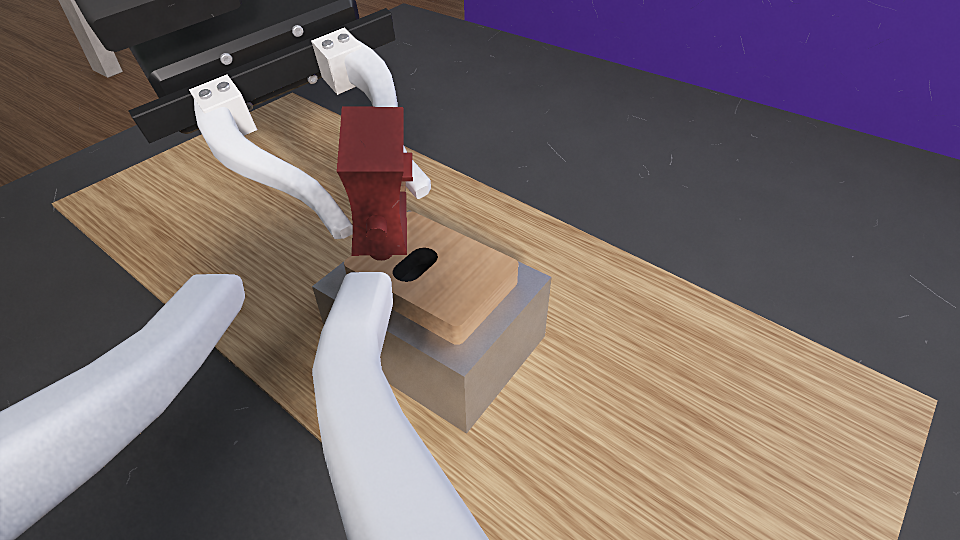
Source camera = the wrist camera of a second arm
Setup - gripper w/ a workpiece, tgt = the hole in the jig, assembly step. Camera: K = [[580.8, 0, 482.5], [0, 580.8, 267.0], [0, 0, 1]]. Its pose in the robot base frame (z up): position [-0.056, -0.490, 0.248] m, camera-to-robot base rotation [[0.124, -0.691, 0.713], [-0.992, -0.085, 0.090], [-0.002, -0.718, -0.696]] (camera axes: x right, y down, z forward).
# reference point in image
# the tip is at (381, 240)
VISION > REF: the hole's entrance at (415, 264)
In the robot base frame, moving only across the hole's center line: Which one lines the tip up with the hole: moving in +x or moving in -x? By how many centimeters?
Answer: +x, 1.66 cm
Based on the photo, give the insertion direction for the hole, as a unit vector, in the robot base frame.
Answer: [0.00, 0.00, -1.00]
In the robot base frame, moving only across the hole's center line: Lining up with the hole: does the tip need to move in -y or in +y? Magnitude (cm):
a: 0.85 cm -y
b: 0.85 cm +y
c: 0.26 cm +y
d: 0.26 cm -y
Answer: a
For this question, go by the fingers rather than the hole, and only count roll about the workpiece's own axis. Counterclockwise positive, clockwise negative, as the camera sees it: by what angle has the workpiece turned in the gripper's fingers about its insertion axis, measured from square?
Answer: -30.7°
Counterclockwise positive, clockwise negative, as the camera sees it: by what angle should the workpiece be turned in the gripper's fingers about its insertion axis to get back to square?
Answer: 30.7°
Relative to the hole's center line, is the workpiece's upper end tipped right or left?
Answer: Right
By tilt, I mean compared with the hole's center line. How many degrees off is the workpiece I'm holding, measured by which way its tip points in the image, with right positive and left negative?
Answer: -2.7°
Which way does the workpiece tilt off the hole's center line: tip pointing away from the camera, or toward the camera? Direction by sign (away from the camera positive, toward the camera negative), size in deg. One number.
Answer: 11.5
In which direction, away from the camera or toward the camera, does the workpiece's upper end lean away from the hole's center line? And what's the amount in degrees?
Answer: Toward, 11.5 degrees
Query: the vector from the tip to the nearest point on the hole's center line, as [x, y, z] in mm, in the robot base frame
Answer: [16.6, -8.5, 0.0]
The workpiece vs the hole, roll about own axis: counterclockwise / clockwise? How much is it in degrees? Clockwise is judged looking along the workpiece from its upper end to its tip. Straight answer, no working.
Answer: Counterclockwise, 40.4 degrees
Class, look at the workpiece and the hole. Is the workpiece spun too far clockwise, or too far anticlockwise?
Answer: anticlockwise
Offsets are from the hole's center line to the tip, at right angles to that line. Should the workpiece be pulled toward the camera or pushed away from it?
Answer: pushed
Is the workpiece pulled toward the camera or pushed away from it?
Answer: pulled
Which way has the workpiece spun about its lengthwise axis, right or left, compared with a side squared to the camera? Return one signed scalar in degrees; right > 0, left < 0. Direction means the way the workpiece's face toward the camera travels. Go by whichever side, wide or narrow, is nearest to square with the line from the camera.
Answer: -5.3
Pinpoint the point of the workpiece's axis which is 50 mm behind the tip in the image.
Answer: (373, 152)
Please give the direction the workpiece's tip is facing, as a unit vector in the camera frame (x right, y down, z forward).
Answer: [-0.08, 0.57, 0.81]
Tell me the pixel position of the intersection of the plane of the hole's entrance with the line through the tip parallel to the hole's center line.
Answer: (389, 287)
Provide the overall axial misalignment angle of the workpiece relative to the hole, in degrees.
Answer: 11.8 degrees
